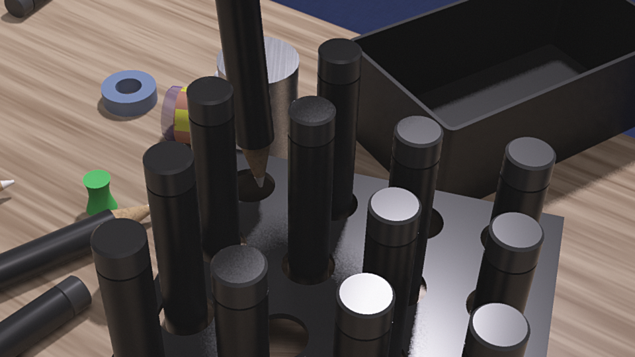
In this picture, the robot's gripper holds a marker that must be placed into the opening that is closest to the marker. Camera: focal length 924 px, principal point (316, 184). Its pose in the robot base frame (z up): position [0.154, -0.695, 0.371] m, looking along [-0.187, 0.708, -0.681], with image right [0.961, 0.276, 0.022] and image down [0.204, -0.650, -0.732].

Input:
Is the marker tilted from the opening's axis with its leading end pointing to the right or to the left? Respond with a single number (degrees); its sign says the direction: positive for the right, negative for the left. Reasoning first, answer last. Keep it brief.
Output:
Leading end at (260, 186)
50 mm back along its center line: (249, 97)
If it were straight, that would be at (258, 102)
The difference has a component of 8.8 px to the left
At about 2.3 px/mm, that's 8.8 / 2.3 = 3.8 mm
Its tail end leans asin(3.8 / 50) = 4° that way, so its leading end points to the right
=> +4
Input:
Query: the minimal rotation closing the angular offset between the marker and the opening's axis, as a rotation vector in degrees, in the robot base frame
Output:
[3, 6, 0]
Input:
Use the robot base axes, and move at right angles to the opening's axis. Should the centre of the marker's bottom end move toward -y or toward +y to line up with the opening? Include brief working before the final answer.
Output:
Move to the right ≈ -4.9 mm, along [0.94, 0.34, 0.00]
Move away from the viewer ≈ 4.9 mm, along [-0.34, 0.94, 0.00]
y: -4.9 × 0.34 + 4.9 × 0.94 = 2.9 mm
=> +y
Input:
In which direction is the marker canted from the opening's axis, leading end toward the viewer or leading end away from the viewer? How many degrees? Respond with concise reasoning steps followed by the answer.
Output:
If it were straight, the marker would be seen about 47° from end-on
It's seen about 52° from end-on
Its tail end leans 52 - 47 = 5° away from the viewer, so its leading end points toward the viewer
=> 5° toward
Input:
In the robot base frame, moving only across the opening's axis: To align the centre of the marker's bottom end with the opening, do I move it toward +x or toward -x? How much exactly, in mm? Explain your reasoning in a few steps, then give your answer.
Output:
Move to the right ≈ -4.9 mm, along [0.94, 0.34, 0.00]
Move away from the viewer ≈ 4.9 mm, along [-0.34, 0.94, 0.00]
x: -4.9 × 0.94 + 4.9 × -0.34 = -6.3 mm
=> 6.3 mm -x
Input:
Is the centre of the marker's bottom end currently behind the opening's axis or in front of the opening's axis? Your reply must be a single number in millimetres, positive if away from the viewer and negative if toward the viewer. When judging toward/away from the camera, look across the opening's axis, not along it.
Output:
-4.9
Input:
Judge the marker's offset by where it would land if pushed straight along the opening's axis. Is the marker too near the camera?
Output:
Yes
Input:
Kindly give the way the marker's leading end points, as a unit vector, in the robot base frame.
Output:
[0.10, -0.05, -0.99]
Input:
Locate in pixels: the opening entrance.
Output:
(250, 185)
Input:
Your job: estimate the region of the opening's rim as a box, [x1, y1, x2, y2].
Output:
[225, 168, 275, 202]
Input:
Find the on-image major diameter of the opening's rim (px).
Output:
50
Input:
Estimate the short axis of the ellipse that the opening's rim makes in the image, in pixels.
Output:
33
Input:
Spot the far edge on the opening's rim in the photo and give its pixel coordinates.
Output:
(250, 168)
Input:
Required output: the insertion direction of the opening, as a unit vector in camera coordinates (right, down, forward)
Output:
[-0.02, 0.73, 0.68]
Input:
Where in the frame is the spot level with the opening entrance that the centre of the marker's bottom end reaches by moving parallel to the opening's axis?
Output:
(260, 191)
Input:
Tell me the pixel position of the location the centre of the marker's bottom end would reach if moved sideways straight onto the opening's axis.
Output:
(250, 179)
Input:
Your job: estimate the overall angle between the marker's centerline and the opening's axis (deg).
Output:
6
